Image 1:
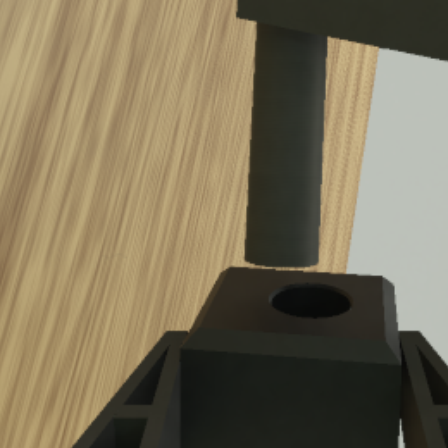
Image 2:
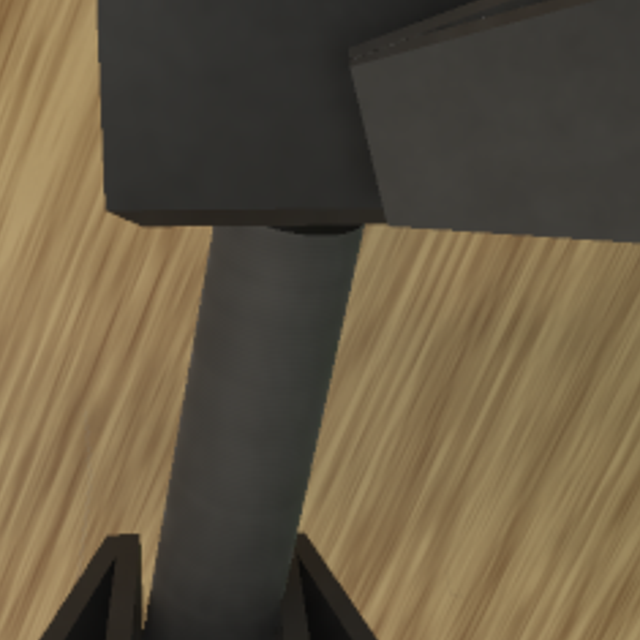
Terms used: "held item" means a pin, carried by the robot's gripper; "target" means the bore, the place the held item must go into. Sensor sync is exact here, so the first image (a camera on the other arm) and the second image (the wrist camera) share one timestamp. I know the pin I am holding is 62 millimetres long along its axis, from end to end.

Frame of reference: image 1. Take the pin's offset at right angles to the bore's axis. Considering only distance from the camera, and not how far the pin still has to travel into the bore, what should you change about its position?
Move it closer to the camera
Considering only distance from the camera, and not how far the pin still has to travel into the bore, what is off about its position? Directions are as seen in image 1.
It is too far from the camera
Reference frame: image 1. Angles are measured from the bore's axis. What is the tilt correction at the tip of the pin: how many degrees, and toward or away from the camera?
9.3° away from the camera
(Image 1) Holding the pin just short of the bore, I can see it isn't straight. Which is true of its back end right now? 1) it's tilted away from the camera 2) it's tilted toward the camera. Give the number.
1
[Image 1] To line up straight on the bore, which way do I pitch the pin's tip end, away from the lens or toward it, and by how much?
Away from the lens, 9.3°
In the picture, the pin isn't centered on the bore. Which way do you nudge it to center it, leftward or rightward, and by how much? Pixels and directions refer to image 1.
Rightward, 4.9 mm
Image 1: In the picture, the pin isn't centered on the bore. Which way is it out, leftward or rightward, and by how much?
Leftward, 4.9 mm
